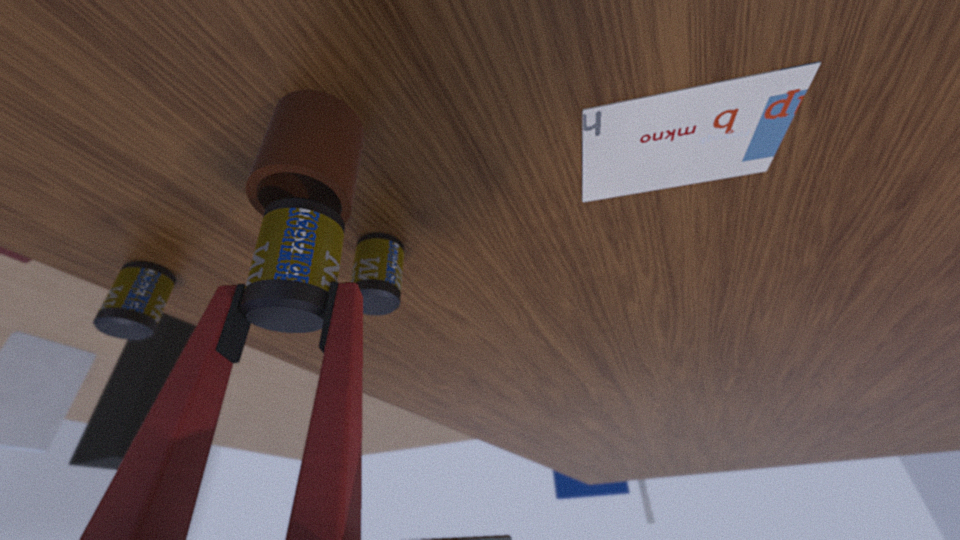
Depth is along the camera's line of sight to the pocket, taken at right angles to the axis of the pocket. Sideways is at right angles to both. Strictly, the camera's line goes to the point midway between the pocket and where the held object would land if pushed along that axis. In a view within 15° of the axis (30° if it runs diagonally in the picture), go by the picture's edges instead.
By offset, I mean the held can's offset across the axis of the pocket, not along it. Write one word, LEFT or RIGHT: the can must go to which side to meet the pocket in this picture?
LEFT

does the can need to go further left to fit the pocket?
yes

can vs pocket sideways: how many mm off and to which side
3 mm, right

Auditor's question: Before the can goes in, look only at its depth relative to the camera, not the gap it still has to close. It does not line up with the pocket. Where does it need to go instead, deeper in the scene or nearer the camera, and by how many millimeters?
Nearer the camera, 3 mm

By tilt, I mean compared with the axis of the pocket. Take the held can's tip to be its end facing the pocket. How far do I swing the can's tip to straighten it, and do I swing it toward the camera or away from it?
5°, away from the camera

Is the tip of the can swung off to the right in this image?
No.
